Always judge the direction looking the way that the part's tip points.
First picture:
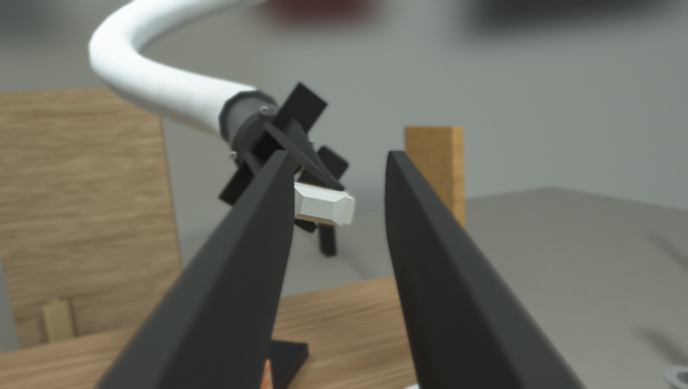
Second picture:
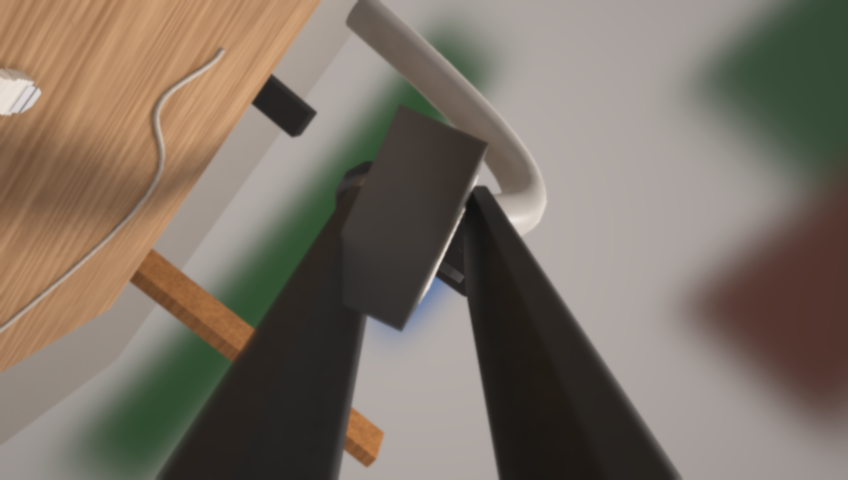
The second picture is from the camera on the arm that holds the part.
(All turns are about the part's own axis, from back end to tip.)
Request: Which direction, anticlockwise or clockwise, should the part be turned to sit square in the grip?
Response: anticlockwise
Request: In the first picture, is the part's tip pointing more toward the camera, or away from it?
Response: toward
